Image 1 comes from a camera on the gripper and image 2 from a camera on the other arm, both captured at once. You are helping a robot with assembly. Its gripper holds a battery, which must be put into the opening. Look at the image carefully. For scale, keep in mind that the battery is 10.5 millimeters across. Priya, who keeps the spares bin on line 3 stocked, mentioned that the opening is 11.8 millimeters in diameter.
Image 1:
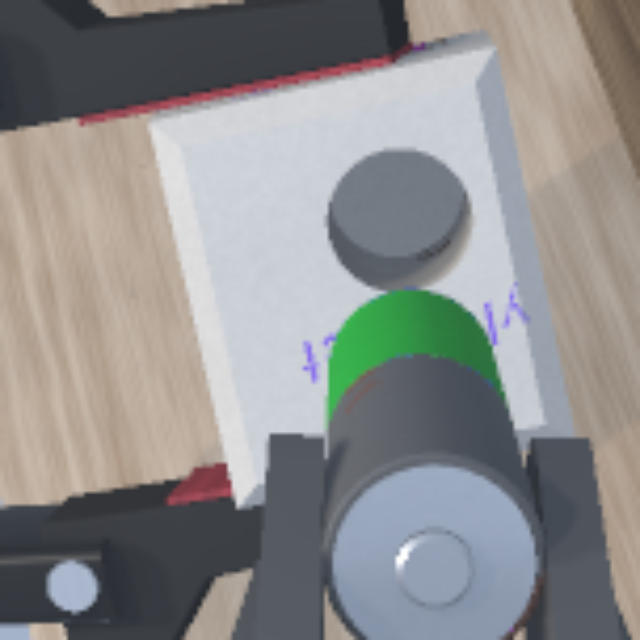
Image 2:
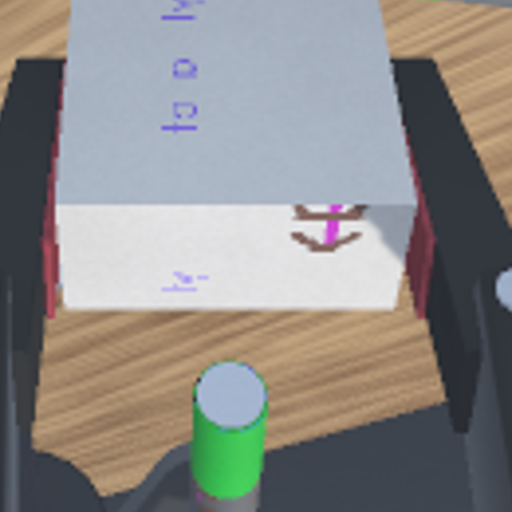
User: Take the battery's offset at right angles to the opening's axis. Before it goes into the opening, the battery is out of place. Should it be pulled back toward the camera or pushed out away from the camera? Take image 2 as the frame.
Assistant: Pushed out
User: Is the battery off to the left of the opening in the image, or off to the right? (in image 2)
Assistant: It's off to the left.
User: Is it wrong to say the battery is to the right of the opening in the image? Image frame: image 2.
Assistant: Yes
